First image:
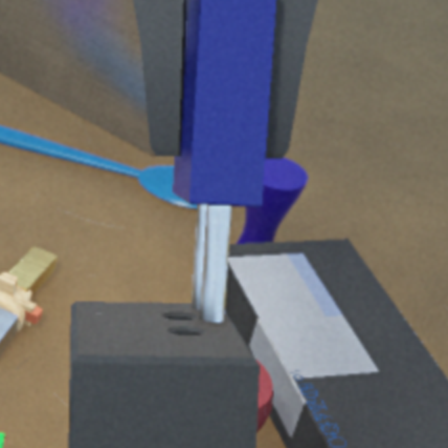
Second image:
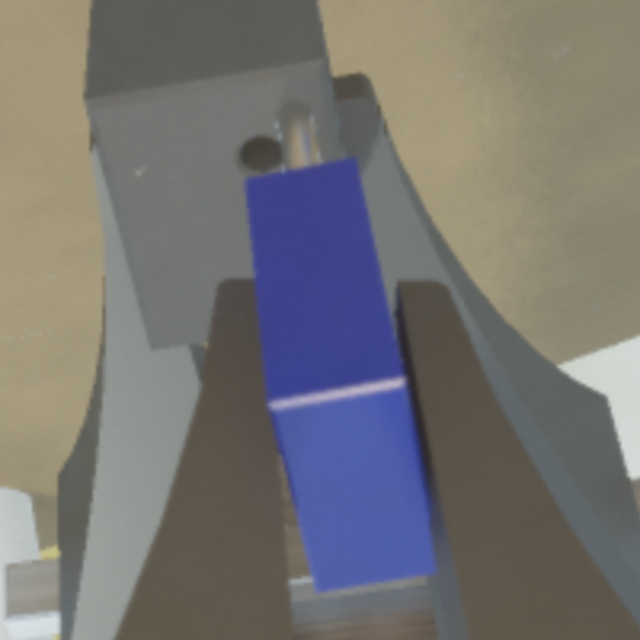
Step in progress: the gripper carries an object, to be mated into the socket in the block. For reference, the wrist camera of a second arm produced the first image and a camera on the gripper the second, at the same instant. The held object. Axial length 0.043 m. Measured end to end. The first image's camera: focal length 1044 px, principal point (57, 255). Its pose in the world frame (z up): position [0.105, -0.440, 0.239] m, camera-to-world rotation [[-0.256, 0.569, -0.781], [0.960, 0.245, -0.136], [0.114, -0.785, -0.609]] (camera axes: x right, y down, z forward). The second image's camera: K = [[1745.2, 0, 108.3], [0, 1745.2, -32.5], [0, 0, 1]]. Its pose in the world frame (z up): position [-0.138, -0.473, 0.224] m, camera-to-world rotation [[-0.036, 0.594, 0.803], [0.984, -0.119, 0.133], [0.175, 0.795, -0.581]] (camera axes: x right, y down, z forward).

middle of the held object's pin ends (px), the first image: (206, 313)
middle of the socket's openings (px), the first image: (182, 323)
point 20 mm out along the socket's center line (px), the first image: (188, 170)
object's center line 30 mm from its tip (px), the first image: (221, 87)
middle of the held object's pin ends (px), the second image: (302, 154)
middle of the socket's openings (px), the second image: (269, 193)
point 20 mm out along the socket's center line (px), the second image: (282, 339)
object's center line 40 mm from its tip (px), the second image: (354, 461)
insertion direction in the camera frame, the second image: [0.03, -0.48, 0.88]
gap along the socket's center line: 0.4 mm
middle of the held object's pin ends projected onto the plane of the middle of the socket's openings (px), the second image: (302, 151)
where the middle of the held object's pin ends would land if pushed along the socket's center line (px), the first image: (206, 316)
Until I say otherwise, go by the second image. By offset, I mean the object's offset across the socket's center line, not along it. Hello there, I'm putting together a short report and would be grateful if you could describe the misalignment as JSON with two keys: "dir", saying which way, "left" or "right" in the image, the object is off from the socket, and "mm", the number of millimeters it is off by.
{"dir": "right", "mm": 3.3}
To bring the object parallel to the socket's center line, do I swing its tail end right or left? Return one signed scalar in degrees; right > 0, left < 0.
-1
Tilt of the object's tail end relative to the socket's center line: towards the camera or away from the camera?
towards
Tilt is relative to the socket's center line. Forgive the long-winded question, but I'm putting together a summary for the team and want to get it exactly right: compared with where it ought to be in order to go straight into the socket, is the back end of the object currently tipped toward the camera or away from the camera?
Toward
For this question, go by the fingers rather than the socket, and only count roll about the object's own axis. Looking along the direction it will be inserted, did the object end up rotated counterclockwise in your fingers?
Yes
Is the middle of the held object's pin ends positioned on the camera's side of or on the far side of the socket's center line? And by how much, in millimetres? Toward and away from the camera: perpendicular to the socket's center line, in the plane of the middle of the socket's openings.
camera's side, 4.2 mm
